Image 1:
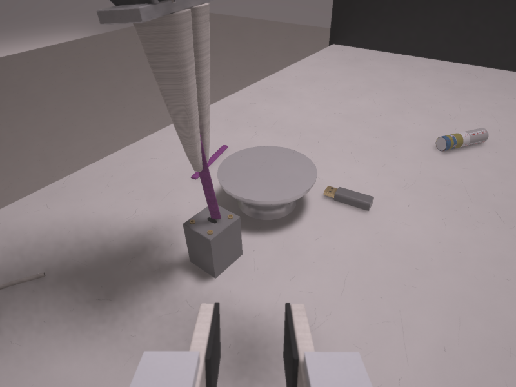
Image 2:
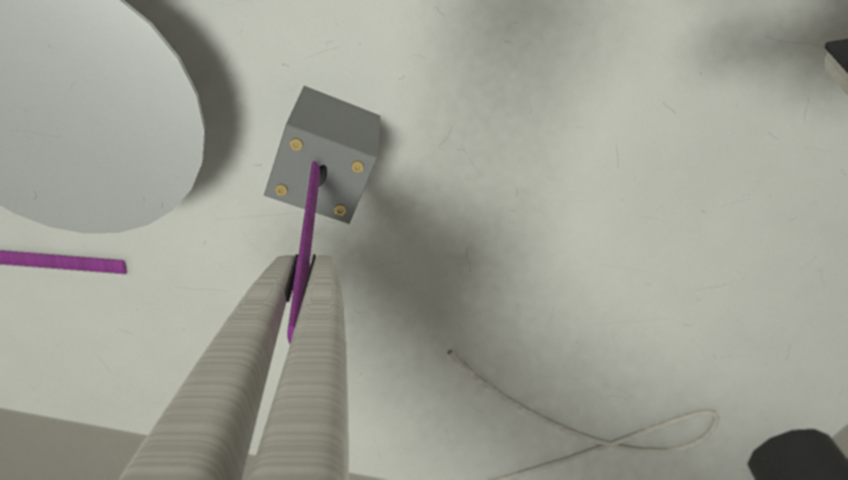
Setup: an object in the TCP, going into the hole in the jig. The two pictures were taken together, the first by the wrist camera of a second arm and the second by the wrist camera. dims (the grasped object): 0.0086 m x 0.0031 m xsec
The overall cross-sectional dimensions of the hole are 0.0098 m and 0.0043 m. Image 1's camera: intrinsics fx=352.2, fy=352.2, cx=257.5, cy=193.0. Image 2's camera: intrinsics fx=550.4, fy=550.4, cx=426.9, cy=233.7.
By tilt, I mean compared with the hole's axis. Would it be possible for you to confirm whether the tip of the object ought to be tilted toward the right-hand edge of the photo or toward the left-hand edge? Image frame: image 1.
It ought to be tilted toward the left-hand edge.
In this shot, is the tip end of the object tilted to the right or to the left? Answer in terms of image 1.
It's tilted to the right.
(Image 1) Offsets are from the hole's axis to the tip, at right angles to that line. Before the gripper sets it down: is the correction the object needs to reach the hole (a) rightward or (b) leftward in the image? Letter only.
b
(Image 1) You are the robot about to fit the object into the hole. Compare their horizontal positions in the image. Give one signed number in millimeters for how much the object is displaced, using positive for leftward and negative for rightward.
-3 mm
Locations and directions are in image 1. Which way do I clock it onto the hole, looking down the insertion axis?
Clockwise
